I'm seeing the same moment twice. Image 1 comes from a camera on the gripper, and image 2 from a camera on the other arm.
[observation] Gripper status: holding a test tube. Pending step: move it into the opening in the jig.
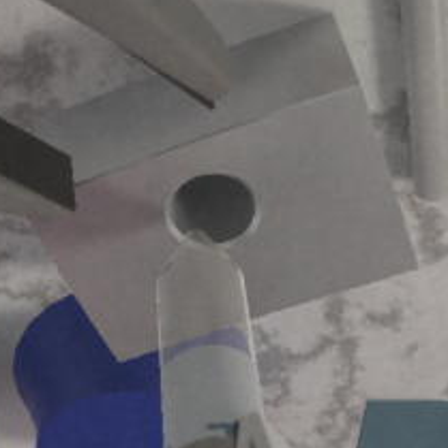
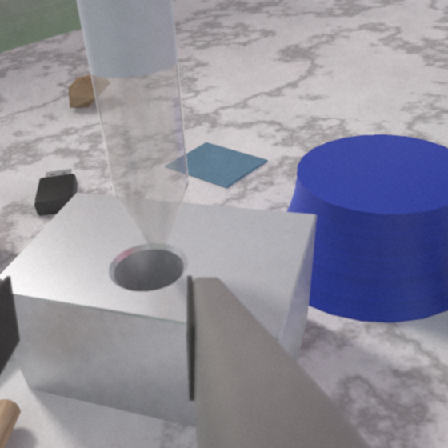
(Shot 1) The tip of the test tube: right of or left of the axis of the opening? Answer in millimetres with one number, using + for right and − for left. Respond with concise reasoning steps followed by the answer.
Tip at (195, 237), opening at (212, 212)
Gap along the axis ≈ 7.9 mm
Pushed straight in, it lands at (194, 217)
Its miss has a component of 18.5 px left
Scale that way ≈ 4.31 px/mm
Offset = 18.5 / 4.31 = 4.3 mm
So: -4.3
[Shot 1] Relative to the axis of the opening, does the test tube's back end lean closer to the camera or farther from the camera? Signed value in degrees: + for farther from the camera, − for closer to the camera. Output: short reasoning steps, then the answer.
If it were straight, the test tube would be seen about 36° from end-on
It's seen about 38° from end-on
Its back end leans 38 - 36 = 2° farther from the camera, so its tip points closer to the camera
So: 2
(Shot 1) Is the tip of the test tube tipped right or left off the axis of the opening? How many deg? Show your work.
Tip at (195, 237)
50 mm back along its center line: (211, 399)
If it were straight, that would be at (201, 392)
The difference has a component of 9.4 px right
At about 5.3 px/mm, that's 9.4 / 5.3 = 1.8 mm
Its back end leans asin(1.8 / 50) = 2° that way, so its tip points left
So: Left, 2 degrees
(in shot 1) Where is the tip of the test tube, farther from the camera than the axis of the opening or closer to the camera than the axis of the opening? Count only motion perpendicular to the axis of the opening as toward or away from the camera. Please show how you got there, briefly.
Shot 1: tip at (195, 237), opening at (212, 212)
Shot 2: tip at (159, 244), opening at (148, 266)
Let g be the gap along the axis, d the offset away from shot 1's camera, and s the offset to the right in shot 1
s ≈ -4.3 mm
In shot 1 it looks 5.4 mm out along the axis: 0.56 g + 0.83 d + 0.01 s = 5.4
In shot 2 it looks 5.0 mm out along the axis: 0.81 g + 0.4 d + 0.43 s = 5.0
Solving: g = 7.8 mm, d = 1.3 mm
So: Farther
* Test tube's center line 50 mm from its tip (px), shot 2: (130, 36)
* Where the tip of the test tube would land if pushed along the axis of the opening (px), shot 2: (162, 268)
